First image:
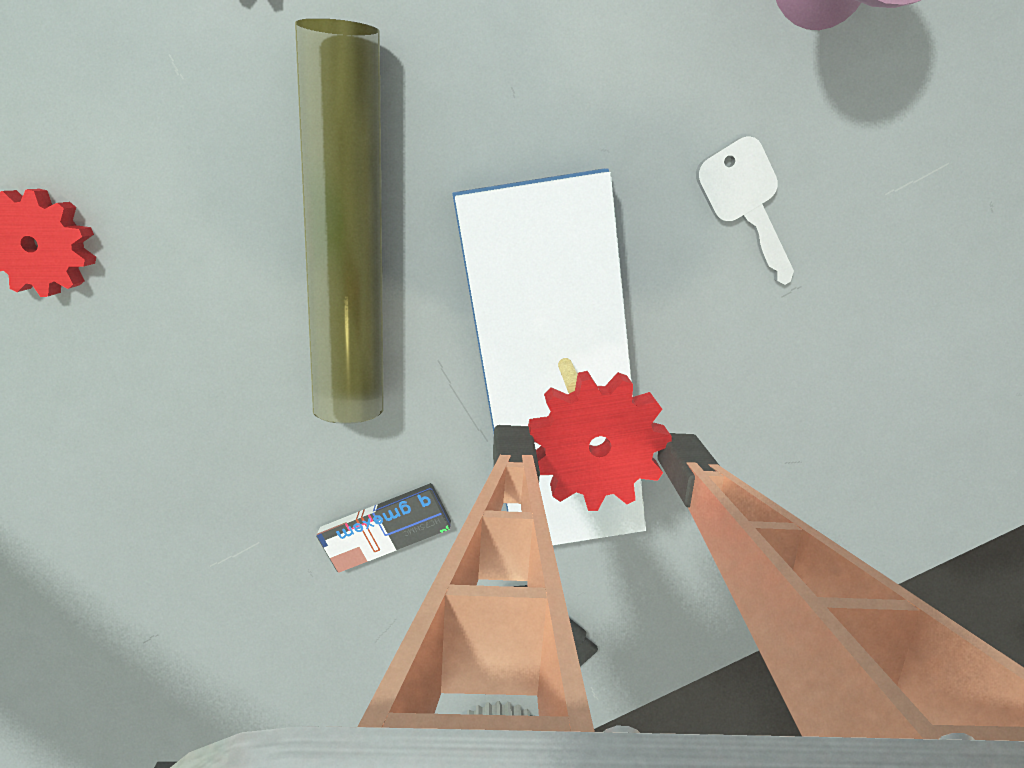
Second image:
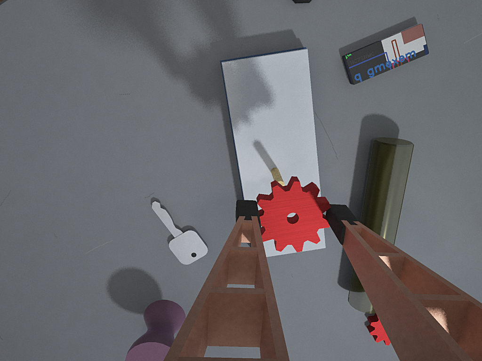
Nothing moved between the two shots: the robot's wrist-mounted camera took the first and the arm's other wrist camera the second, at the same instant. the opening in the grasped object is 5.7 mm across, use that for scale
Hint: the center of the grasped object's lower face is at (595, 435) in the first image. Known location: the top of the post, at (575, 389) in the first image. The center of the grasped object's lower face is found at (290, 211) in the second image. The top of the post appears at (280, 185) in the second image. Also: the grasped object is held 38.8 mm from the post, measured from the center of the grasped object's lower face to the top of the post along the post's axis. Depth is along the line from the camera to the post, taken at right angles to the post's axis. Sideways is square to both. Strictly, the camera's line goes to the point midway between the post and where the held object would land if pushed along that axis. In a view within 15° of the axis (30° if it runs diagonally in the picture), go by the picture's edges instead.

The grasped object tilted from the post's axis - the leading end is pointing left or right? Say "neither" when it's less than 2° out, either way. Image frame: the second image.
neither
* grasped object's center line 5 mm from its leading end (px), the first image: (598, 443)
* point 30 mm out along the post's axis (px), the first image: (590, 423)
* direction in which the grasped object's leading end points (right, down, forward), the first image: [-0.04, -0.31, 0.95]
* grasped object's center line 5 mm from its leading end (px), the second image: (291, 216)
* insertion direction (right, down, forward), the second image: [-0.04, -0.31, 0.95]
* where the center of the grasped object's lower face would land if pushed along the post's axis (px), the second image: (280, 185)
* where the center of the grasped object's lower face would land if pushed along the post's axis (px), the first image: (575, 389)
